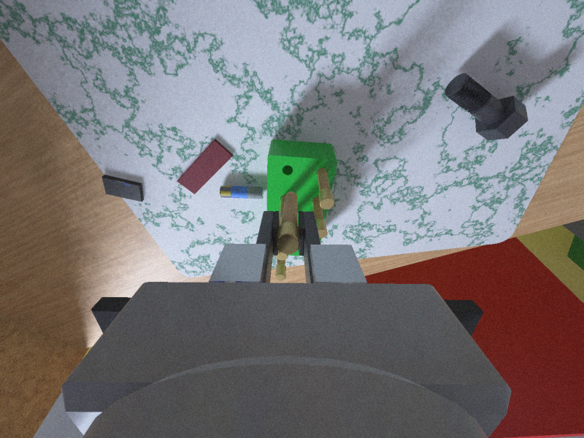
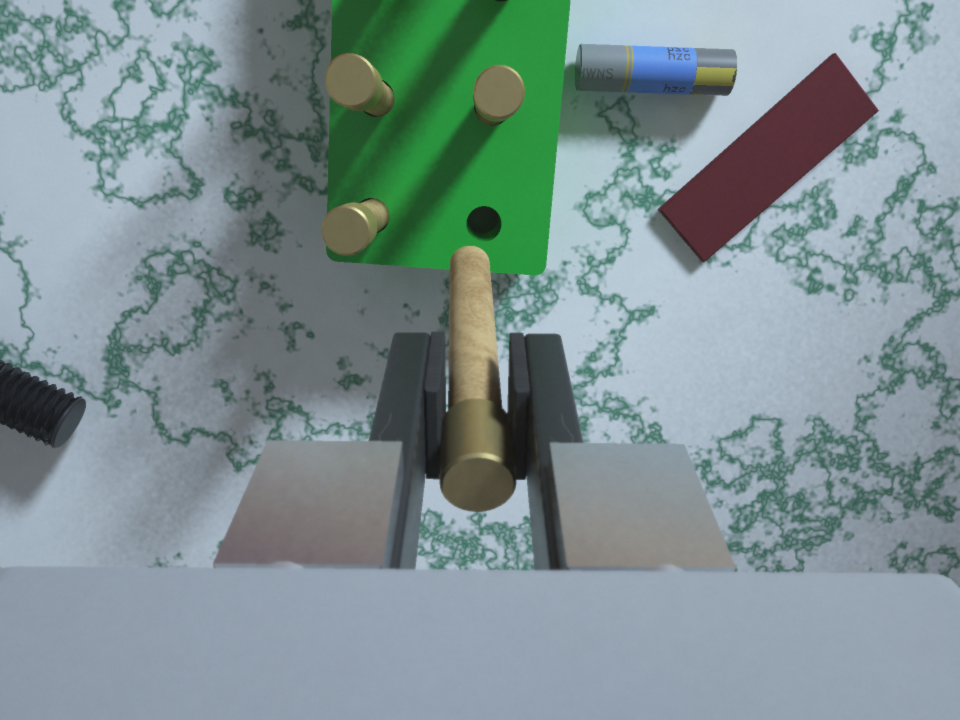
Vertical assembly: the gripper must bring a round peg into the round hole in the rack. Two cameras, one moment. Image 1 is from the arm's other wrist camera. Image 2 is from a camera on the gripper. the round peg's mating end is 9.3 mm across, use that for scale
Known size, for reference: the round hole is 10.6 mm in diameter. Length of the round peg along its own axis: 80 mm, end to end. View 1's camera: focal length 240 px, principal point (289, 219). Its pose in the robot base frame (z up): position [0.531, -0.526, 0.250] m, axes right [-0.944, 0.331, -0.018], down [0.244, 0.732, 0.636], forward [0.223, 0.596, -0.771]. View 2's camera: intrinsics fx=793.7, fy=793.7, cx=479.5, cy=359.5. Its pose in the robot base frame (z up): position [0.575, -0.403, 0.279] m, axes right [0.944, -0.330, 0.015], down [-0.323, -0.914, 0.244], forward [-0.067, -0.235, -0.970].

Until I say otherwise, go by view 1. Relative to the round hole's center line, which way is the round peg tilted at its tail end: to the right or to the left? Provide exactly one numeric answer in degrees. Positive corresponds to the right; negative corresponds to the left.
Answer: -1

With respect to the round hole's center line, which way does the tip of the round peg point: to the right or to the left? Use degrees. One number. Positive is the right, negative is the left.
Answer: +1

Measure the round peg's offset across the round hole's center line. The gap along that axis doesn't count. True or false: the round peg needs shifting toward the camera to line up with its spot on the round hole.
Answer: False

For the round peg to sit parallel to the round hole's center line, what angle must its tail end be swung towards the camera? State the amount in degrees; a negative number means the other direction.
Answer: -17

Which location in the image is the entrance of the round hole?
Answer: (287, 170)

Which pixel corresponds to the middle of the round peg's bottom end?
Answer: (291, 196)

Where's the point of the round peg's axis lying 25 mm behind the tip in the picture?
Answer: (290, 207)

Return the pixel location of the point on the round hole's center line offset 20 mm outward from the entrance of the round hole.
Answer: (287, 180)

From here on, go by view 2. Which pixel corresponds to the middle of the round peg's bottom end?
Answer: (469, 262)

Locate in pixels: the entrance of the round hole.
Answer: (483, 223)

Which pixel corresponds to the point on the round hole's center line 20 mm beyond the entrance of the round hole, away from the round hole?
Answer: (485, 229)

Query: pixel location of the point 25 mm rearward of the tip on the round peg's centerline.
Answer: (471, 312)

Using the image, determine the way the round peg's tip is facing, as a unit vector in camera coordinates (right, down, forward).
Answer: [-0.03, -0.52, 0.85]

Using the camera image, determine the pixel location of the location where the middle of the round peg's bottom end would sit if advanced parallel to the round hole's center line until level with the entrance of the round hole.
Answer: (469, 240)

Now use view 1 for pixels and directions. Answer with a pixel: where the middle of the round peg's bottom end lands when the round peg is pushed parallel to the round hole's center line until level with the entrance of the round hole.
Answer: (292, 165)

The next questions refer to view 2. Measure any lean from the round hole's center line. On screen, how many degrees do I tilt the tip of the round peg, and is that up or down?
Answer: 17°, down

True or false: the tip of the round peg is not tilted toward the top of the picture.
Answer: False

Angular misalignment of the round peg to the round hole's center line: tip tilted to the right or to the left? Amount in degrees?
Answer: Left, 1°

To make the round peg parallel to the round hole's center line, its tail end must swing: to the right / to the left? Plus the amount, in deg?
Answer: Left, 1°
